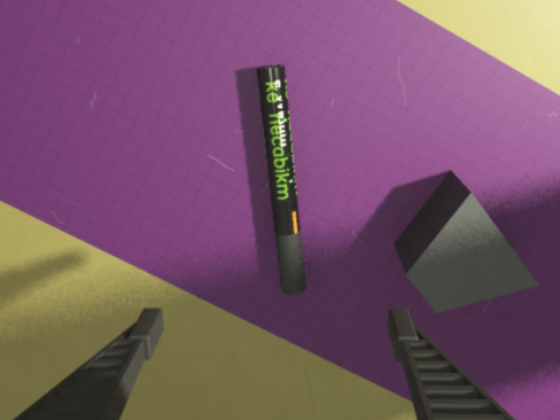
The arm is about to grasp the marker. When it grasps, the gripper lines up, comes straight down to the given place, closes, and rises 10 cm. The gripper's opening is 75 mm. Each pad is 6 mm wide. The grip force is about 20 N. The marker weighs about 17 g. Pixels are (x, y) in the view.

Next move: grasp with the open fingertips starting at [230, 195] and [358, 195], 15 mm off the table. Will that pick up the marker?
No.
